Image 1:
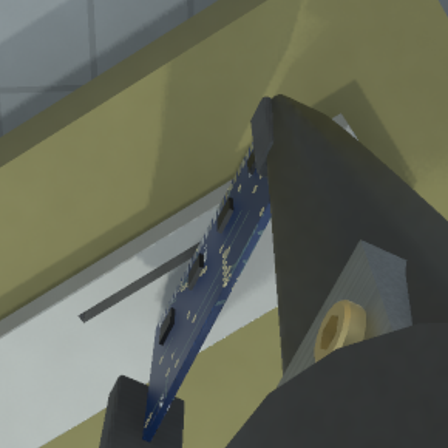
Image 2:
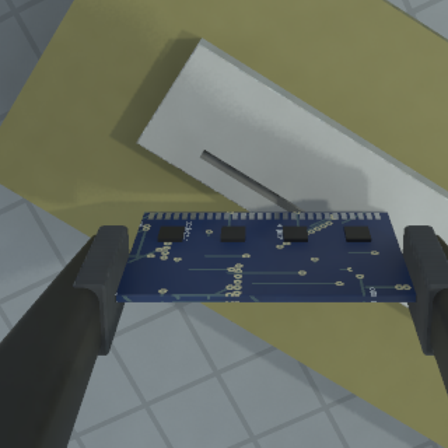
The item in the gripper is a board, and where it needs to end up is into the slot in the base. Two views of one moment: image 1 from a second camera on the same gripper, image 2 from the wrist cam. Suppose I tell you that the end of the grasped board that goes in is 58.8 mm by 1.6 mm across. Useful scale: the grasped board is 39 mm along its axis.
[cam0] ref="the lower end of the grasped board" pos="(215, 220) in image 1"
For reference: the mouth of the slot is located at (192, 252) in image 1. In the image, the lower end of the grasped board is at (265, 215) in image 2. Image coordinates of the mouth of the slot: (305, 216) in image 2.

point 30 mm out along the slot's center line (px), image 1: (198, 324)
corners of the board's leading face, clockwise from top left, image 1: (270, 107), (277, 110), (164, 326), (157, 323)
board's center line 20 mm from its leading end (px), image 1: (215, 263)
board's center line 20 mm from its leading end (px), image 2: (265, 254)
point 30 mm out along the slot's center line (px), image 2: (309, 270)
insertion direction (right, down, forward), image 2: [0.03, -0.19, 0.98]
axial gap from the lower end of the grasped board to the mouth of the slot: 1.6 mm
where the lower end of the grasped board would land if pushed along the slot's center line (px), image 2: (266, 212)
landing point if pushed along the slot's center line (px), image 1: (214, 217)
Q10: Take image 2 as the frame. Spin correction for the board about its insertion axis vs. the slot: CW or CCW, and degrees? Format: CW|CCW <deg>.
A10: CW 32
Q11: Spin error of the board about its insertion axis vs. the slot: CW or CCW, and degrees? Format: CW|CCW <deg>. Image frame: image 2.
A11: CCW 32
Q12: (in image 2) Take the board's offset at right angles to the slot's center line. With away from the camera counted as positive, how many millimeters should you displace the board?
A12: 1.0 mm
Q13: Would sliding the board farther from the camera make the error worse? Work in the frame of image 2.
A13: No
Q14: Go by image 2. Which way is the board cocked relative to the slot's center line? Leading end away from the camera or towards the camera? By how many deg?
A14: 3° towards
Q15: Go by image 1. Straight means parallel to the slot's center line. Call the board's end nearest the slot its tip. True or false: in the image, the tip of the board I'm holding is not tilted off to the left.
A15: True
